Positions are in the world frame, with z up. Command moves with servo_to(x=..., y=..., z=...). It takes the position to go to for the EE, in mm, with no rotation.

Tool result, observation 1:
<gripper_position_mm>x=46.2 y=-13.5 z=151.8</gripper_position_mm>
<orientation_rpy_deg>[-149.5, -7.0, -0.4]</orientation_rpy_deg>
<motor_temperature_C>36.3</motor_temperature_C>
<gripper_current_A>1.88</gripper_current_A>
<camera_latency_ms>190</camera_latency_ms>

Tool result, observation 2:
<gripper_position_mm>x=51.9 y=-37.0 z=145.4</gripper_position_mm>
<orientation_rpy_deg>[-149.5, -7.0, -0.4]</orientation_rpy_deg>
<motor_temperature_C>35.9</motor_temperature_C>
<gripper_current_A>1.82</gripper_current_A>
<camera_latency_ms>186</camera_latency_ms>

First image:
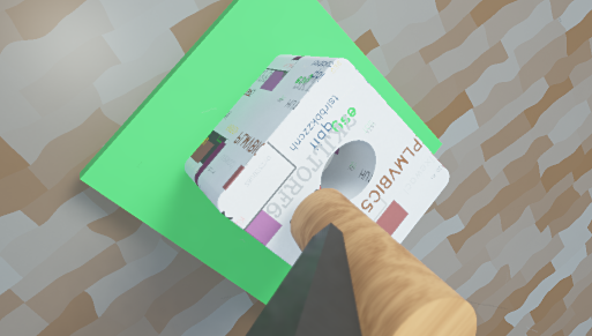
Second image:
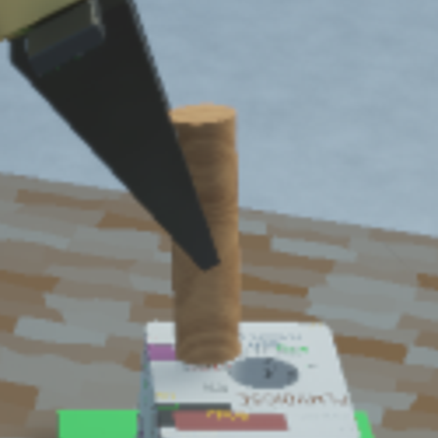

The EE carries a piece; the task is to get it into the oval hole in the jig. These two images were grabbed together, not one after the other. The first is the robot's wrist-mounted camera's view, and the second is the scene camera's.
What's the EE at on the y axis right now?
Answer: -37.0

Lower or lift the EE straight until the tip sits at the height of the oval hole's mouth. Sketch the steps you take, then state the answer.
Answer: Now at x=51.9 y=-37.0 z=145.4
Move by x=0.0 y=0.0 z=-6.1
x: 51.9 + 0.0 = 51.9
y: -37.0 + 0.0 = -37.0
z: 145.4 - 6.1 = 139.3
So: servo_to(x=51.9, y=-37.0, z=139.3)

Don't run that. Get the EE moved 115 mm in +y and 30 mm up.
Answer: servo_to(x=51.9, y=78.0, z=175.4)
